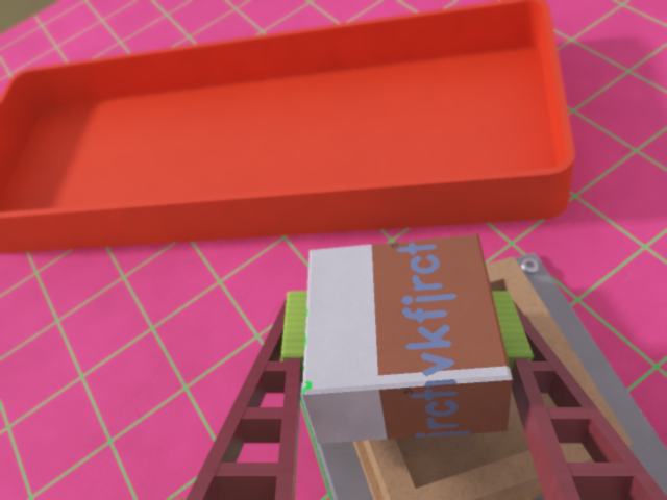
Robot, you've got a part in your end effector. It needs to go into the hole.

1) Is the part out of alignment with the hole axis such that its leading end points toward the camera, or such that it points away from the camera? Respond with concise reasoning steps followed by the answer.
Leading end at [404, 361]
20 mm back along its center line: [399, 311]
If it were straight, that would be at [412, 319]
The difference has a component of 4.8 px away from the camera
At about 3.58 px/mm, that's 4.8 / 3.58 = 1.3 mm
Its back end leans asin(1.3 / 20) = 4° that way, so its leading end points toward the camera
Answer: Toward

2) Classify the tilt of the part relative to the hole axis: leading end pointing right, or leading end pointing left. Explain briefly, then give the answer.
Leading end at [404, 361]
20 mm back along its center line: [399, 311]
If it were straight, that would be at [412, 319]
The difference has a component of 14.8 px left
At about 4.3 px/mm, that's 14.8 / 4.3 = 3.4 mm
Its back end leans asin(3.4 / 20) = 10° that way, so its leading end points right
Answer: Right

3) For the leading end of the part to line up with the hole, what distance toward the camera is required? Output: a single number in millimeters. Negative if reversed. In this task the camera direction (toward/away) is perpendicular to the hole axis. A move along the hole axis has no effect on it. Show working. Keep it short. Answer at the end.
Leading end at [404, 361], hole at [464, 371]
Gap along the axis ≈ 6.8 mm
Pushed straight in, it lands at [402, 373]
Its miss has a component of 19.9 px toward the camera
Scale that way ≈ 3.31 px/mm
Offset = 19.9 / 3.31 = 6.0 mm
Answer: -6.0

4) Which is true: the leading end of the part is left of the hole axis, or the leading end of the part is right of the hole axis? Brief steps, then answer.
Leading end at [404, 361], hole at [464, 371]
Gap along the axis ≈ 6.8 mm
Pushed straight in, it lands at [402, 373]
Its miss has a component of 60.1 px left
Scale that way ≈ 3.83 px/mm
Offset = 60.1 / 3.83 = 15.7 mm
Answer: Left

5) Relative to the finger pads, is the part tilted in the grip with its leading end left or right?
Right

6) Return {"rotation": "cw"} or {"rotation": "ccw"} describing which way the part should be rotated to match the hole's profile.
{"rotation": "ccw"}

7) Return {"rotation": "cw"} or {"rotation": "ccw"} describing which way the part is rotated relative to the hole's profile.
{"rotation": "cw"}

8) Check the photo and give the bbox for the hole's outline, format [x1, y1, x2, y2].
[348, 278, 595, 488]

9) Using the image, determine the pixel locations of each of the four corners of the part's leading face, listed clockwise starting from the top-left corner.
[324, 305], [475, 292], [503, 430], [321, 441]

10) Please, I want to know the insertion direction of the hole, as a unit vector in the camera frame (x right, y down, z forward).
[0.00, 0.63, 0.78]

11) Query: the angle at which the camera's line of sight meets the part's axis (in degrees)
35
